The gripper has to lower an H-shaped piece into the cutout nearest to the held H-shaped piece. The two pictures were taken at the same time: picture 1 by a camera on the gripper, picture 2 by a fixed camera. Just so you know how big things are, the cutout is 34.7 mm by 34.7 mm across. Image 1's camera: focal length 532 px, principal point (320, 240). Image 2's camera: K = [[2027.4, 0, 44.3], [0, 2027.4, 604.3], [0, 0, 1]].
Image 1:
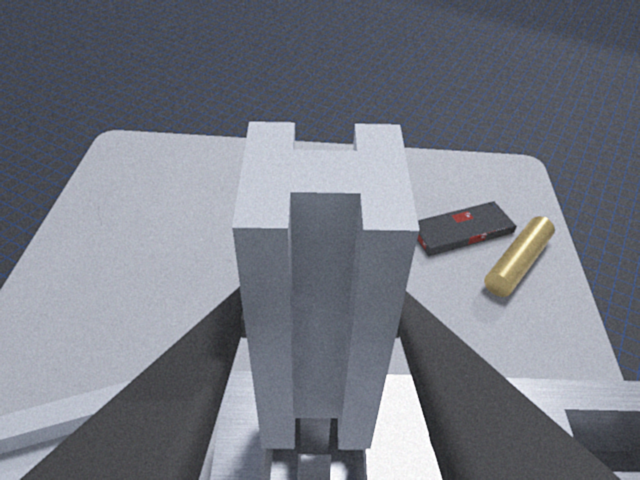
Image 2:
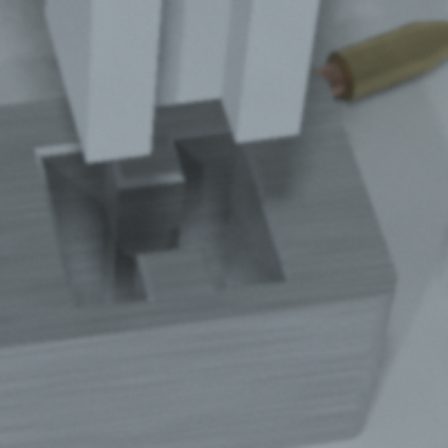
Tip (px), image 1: (316, 398)
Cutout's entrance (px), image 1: (315, 432)
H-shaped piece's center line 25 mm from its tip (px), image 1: (318, 356)
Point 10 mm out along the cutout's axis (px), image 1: (315, 419)
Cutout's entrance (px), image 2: (161, 213)
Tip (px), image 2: (169, 73)
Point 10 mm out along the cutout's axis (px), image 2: (164, 169)
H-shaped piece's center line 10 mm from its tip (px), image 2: (173, 23)
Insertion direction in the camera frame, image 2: [-0.01, 0.54, 0.84]
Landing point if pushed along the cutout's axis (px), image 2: (159, 204)
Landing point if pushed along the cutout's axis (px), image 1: (314, 437)

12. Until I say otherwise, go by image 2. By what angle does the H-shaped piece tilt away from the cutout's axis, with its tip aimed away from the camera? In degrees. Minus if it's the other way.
-0.2

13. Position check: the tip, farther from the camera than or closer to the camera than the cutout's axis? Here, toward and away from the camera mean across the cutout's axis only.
Farther

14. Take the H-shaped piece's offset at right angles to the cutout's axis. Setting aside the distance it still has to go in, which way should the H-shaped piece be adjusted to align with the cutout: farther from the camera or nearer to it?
Nearer

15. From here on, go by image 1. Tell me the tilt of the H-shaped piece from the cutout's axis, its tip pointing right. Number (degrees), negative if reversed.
0.1
